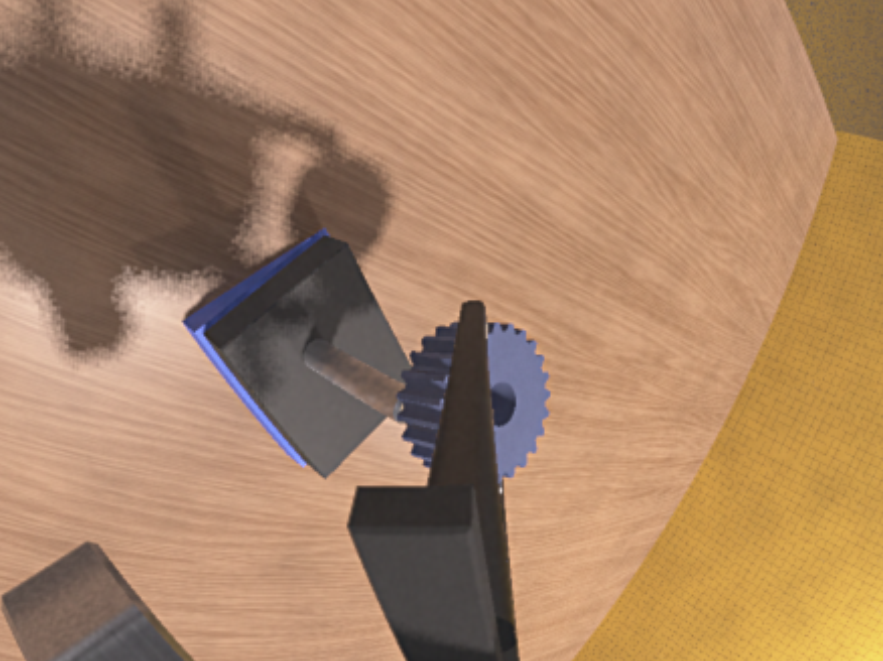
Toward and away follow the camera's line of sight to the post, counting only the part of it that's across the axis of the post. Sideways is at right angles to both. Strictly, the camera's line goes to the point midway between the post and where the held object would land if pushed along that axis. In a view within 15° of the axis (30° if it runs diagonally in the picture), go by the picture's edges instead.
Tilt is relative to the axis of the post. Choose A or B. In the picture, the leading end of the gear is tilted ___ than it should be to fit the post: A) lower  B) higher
A

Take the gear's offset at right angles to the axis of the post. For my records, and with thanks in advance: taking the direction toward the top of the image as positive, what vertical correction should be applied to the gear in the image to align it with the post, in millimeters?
-10 mm

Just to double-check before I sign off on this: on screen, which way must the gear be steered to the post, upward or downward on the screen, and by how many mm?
Downward, 10 mm

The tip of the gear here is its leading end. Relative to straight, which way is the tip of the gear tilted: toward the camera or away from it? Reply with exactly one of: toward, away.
away

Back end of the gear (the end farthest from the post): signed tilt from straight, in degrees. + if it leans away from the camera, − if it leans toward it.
-10°
